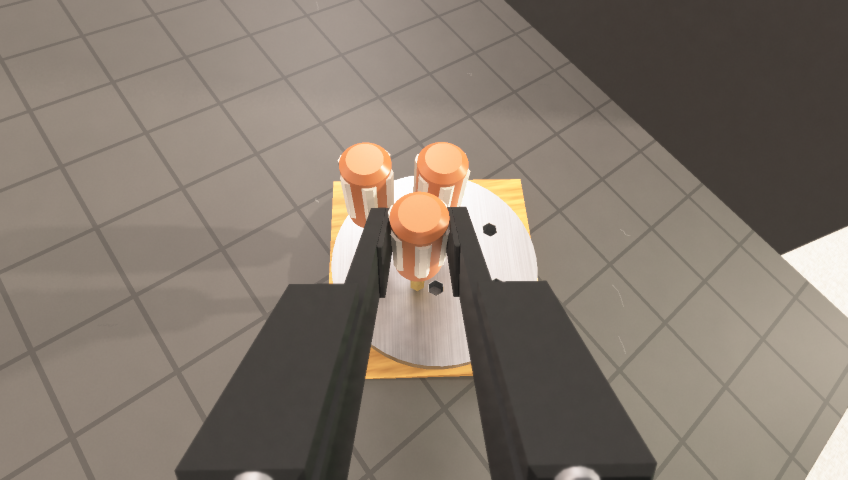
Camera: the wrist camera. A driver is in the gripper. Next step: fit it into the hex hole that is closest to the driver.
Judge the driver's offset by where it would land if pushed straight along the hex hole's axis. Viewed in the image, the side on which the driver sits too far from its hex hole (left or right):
Left
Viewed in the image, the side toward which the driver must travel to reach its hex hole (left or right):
Right
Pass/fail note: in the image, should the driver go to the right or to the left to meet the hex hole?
To the right
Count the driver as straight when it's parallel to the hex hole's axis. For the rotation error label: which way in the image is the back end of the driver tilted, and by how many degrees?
Left, 1.6°
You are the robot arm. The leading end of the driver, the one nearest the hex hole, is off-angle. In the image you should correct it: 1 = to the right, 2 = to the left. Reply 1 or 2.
2
